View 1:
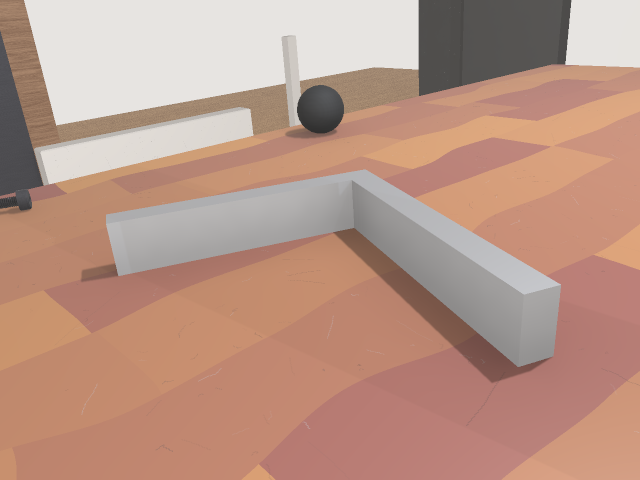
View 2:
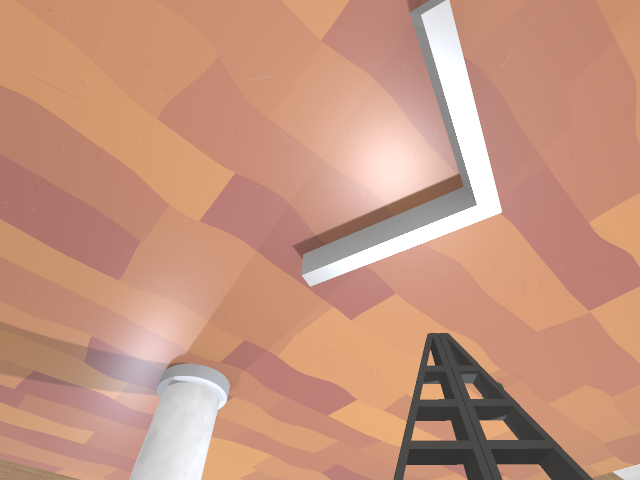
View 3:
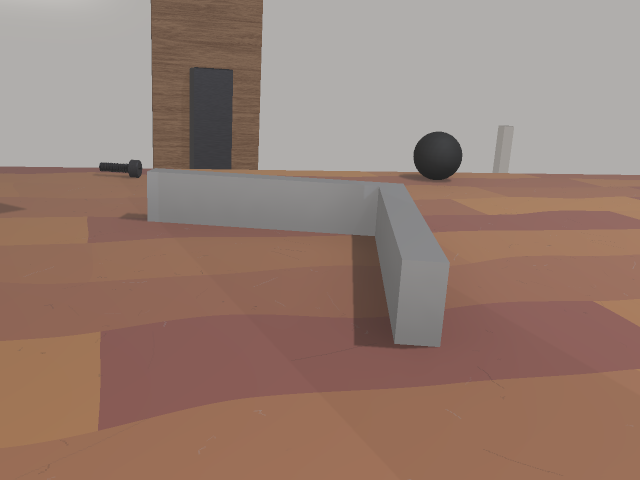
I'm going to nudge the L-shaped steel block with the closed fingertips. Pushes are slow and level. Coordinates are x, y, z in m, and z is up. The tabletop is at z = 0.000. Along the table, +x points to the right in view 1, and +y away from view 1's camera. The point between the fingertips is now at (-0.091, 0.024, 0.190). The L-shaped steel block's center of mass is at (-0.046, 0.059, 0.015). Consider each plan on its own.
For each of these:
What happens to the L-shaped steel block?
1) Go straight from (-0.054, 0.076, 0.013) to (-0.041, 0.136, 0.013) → It slides, and turns clockwise by about 10° (seen from above).
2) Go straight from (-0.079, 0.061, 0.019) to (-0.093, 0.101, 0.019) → It slides, and turns clockwise by about 10° (seen from above).
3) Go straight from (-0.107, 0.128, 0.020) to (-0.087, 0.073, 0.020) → It slides, and turns counterclockwise by about 10° (seen from above).
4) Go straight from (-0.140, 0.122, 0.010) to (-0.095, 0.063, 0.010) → It slides, and turns counterclockwise by about 15° (seen from above).
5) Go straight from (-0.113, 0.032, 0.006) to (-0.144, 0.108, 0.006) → It slides, and turns clockwise by about 25° (seen from above).
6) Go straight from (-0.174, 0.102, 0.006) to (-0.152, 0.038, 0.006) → It slides, and turns counterclockwise by about 20° (seen from above).
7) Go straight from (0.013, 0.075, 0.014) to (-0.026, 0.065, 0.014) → It slides along with almost no turn.
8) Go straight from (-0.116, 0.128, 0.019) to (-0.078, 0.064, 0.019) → It slides, and turns counterclockwise by about 10° (seen from above).
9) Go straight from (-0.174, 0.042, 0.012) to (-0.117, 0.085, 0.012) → It slides, and turns clockwise by about 15° (seen from above).
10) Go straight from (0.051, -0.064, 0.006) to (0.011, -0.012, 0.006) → It slides along with almost no turn.
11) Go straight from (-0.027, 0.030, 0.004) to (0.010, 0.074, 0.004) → It slides, and turns counterclockwise by about 20° (seen from above).
